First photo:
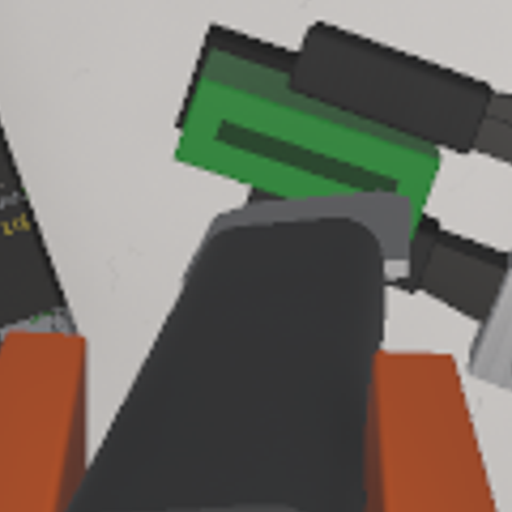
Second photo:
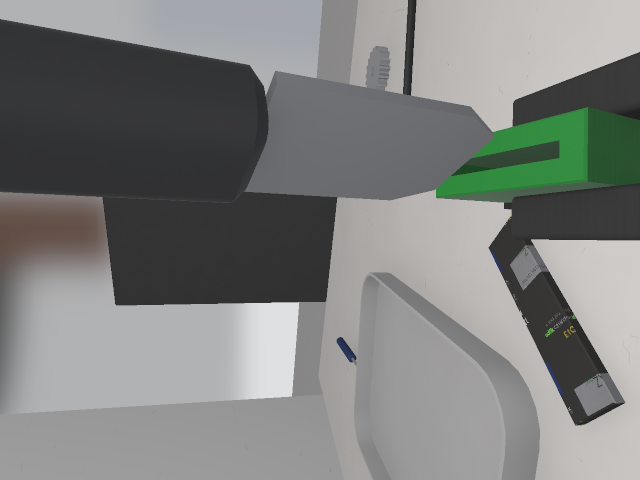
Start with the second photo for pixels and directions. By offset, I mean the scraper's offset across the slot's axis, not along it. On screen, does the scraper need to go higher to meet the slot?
Yes
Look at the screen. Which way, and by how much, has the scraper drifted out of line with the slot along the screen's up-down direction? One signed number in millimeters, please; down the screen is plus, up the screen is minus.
+1.4 mm
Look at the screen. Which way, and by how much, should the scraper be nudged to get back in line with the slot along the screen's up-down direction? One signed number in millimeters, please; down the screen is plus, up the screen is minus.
-1.4 mm
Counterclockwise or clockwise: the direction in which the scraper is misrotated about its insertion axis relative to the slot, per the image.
counterclockwise
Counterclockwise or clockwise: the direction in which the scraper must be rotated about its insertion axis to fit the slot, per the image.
clockwise
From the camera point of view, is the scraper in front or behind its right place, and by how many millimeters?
In front, 2.5 mm
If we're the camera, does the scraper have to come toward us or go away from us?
away from us
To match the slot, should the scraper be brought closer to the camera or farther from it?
Farther
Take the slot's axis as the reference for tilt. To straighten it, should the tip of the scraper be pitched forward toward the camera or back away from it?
The tip should be pitched back away from the camera.
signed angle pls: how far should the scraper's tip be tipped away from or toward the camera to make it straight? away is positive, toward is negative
+4°
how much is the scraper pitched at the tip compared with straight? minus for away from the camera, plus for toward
+4°
